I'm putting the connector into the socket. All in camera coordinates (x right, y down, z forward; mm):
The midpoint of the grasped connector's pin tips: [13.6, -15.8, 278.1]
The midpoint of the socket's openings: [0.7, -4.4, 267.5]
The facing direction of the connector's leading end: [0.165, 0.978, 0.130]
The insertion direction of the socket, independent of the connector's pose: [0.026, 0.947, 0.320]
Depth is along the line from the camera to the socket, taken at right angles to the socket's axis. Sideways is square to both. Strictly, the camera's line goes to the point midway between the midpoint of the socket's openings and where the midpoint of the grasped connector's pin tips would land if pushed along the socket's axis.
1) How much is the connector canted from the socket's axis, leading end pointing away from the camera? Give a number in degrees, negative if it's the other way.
-11
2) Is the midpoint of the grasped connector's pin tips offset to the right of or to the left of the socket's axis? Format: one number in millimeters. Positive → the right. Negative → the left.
13
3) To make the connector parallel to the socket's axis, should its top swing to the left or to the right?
right
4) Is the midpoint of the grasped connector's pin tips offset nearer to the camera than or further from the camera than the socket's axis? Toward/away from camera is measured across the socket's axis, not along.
further
